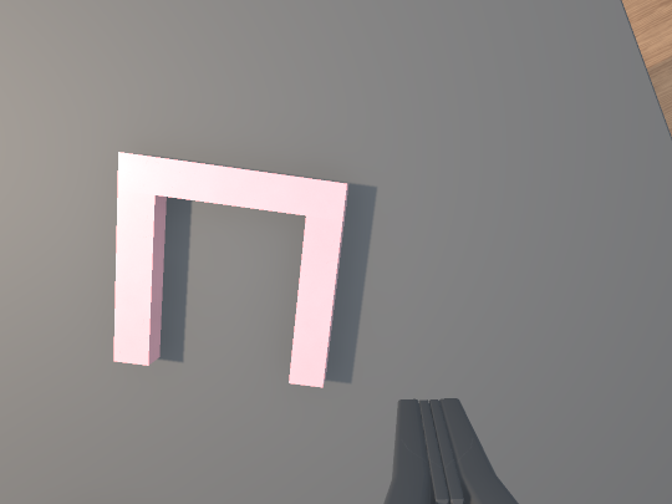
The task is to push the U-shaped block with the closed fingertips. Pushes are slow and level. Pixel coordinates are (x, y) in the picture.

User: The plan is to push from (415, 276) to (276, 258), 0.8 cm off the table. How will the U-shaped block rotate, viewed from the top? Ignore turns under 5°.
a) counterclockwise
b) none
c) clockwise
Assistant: b
